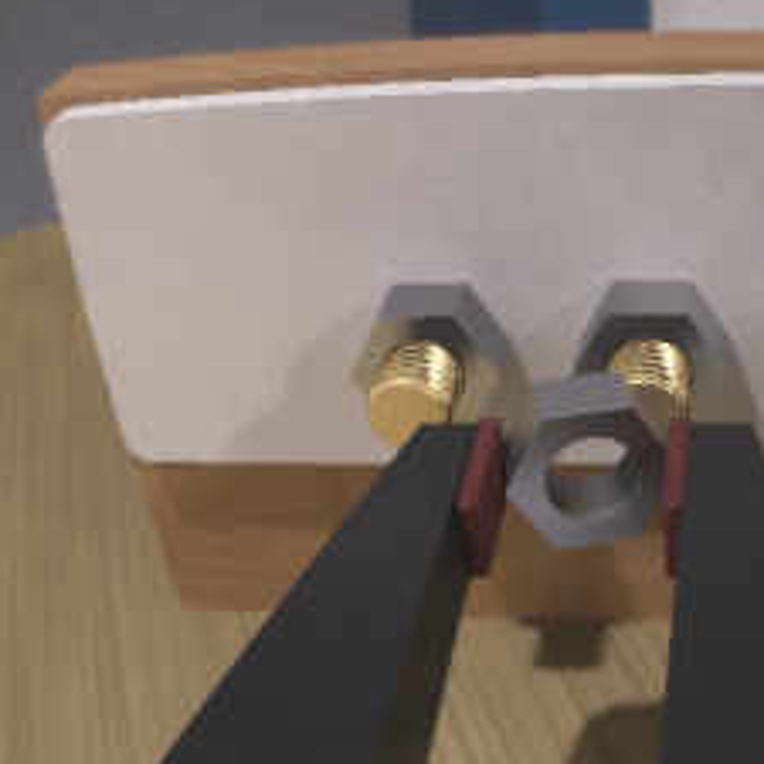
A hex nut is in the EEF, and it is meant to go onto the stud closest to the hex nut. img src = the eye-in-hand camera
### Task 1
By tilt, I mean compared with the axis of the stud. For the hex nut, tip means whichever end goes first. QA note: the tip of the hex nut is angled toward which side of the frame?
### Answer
Left
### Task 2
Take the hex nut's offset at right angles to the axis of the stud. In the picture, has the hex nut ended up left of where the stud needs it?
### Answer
Yes
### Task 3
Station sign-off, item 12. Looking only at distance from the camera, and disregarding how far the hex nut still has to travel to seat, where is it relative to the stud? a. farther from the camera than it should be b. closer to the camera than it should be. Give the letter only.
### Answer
a
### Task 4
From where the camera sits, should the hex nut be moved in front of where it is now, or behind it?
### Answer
in front
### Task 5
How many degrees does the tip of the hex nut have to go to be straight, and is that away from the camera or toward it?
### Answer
6°, toward the camera
